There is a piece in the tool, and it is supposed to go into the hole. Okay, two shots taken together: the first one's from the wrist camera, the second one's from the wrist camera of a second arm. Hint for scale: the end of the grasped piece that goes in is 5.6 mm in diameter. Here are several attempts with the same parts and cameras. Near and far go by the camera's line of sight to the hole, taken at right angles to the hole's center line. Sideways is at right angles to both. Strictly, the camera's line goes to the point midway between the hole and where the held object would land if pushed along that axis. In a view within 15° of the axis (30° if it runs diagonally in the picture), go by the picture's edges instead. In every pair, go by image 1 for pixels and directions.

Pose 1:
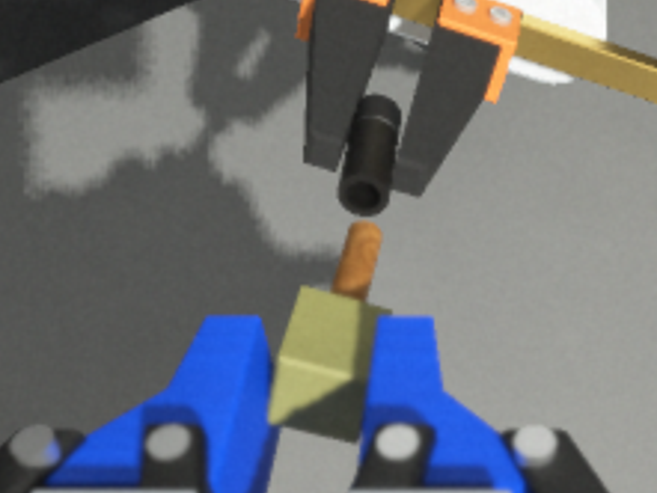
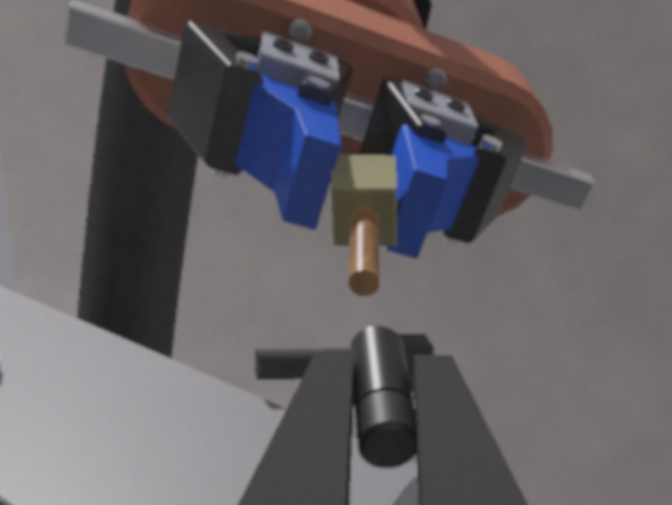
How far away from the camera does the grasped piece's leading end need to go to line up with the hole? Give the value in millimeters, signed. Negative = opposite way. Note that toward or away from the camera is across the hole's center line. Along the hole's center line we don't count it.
4.0
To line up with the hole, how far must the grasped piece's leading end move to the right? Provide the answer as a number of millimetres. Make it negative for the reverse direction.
-1.4
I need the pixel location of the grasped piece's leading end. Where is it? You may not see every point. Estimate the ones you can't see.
(365, 235)
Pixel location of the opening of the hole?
(363, 195)
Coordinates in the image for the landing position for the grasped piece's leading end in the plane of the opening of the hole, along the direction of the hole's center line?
(374, 179)

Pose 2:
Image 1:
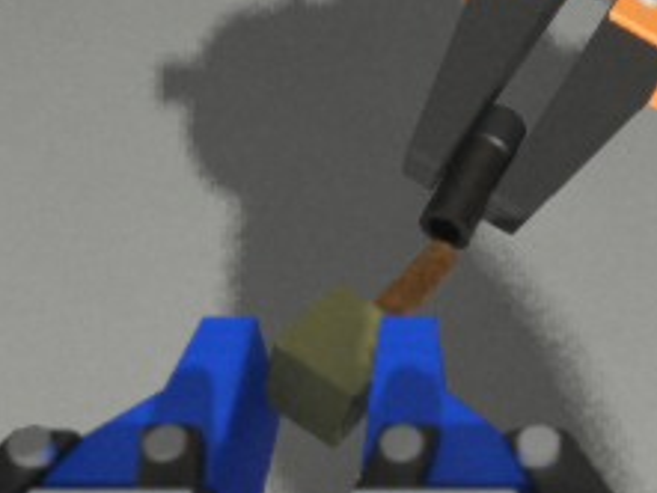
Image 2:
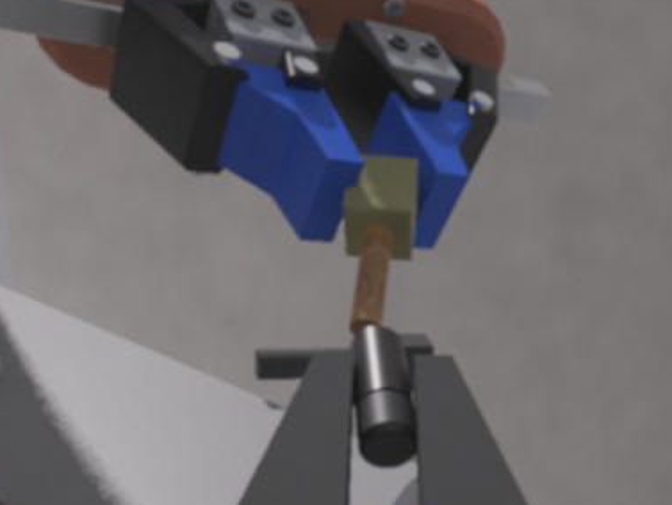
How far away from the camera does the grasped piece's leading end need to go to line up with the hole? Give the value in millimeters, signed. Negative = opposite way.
0.8
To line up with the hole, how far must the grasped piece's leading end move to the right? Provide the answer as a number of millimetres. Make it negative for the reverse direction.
-1.6
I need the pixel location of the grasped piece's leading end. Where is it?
(441, 256)
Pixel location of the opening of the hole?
(444, 230)
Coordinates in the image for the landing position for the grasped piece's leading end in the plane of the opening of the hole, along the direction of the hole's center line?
(454, 232)

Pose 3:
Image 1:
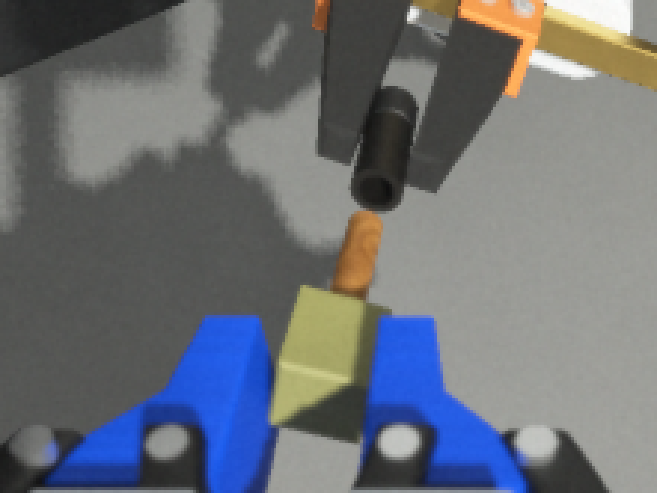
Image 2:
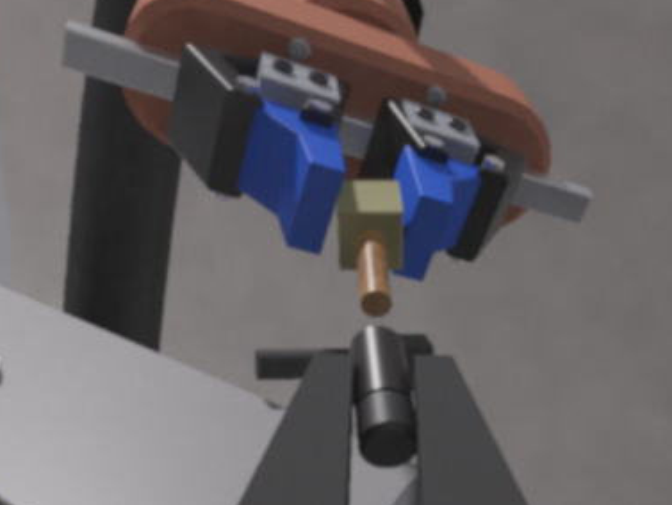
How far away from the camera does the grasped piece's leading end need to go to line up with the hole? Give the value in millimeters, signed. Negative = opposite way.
1.9
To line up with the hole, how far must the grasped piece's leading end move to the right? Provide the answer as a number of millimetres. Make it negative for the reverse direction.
0.6
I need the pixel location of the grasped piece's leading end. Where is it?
(365, 224)
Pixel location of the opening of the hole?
(376, 191)
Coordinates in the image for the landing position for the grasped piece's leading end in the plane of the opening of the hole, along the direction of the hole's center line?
(375, 181)

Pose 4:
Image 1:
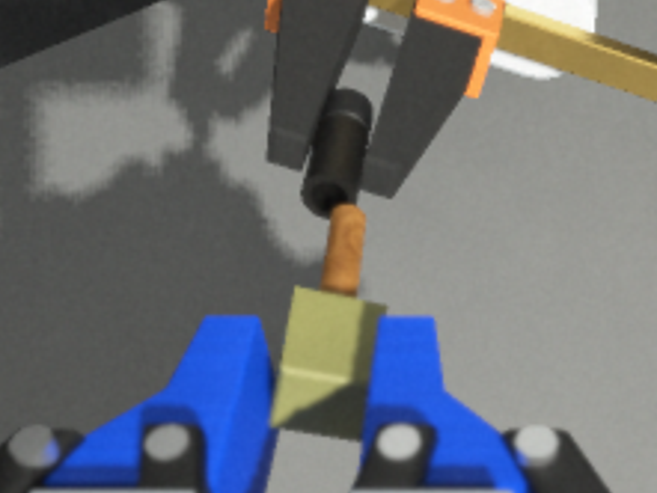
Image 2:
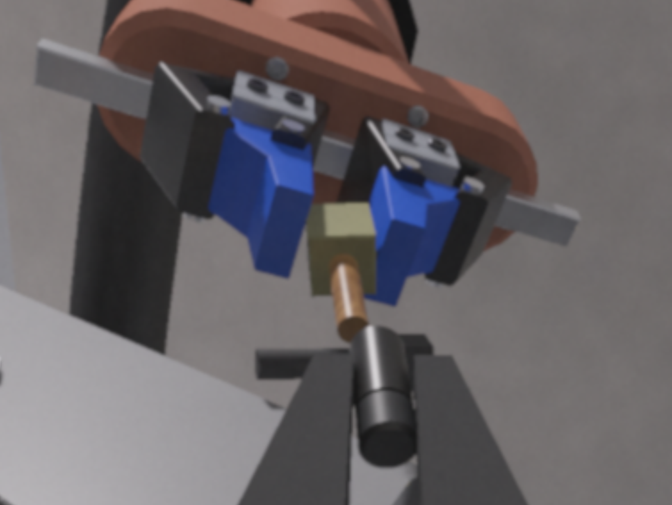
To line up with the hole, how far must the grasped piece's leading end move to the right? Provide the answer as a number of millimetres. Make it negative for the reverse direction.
-3.6
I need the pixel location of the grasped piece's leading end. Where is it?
(348, 218)
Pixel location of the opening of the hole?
(329, 197)
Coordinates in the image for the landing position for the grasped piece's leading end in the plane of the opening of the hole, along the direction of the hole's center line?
(352, 199)
